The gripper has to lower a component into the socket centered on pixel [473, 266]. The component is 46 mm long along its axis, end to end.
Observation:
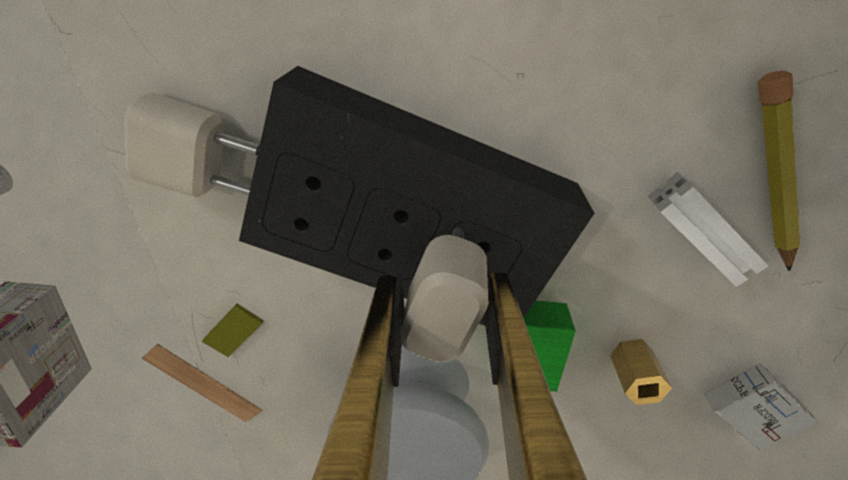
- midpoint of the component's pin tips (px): (449, 251)
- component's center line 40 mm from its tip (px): (443, 312)
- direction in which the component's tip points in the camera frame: [0.08, -0.47, 0.88]
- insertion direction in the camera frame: [0.03, -0.52, 0.85]
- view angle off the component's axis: 29°
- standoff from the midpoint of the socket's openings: 1.0 mm
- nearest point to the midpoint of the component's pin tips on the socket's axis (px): (473, 267)
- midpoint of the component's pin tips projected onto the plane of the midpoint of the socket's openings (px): (449, 250)
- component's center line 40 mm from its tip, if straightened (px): (448, 318)
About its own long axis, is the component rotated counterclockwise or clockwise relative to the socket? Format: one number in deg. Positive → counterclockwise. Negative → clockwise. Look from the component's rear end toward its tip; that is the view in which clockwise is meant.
2
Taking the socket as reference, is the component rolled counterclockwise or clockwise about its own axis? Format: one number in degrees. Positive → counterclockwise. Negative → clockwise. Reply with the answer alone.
2
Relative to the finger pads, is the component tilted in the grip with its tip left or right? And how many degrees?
right, 4°
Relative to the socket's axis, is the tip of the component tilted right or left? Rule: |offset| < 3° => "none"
none
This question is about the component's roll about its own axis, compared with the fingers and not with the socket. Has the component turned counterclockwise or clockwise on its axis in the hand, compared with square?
clockwise
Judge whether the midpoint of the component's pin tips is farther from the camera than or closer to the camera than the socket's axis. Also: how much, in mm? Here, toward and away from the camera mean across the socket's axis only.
closer, 8.1 mm
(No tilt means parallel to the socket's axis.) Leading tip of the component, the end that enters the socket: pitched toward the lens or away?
Away
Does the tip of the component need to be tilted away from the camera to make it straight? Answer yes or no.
no
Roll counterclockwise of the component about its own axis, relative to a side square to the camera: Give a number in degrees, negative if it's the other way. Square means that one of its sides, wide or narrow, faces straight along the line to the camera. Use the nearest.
-17
